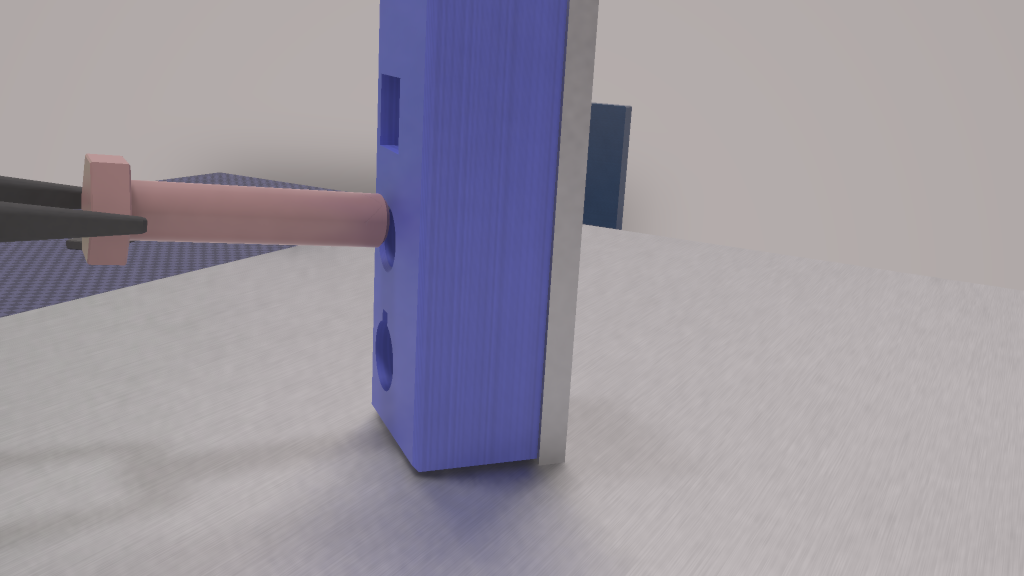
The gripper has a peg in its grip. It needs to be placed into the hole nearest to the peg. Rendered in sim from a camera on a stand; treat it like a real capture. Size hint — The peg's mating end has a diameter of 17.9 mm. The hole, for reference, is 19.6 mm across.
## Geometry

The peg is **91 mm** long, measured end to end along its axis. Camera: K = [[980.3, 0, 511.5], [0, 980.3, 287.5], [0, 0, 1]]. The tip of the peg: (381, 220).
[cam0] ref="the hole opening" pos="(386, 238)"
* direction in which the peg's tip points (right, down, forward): [0.88, 0.01, 0.47]
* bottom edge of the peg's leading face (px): (380, 243)
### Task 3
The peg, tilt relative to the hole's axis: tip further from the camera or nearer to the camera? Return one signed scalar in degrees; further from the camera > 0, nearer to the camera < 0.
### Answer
7
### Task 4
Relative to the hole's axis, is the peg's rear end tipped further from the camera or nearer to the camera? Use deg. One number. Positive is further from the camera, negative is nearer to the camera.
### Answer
-7
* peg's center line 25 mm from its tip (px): (307, 217)
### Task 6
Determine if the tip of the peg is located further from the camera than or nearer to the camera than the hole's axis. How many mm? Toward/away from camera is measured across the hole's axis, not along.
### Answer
1.3 mm nearer
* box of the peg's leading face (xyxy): [373, 198, 389, 243]
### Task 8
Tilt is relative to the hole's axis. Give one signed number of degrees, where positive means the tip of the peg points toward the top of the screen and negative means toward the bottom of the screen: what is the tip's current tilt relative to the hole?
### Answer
-3
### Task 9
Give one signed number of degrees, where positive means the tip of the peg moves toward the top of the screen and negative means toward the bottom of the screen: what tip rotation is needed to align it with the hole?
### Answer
3
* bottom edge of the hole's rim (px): (387, 267)
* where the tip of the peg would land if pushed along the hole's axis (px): (387, 220)
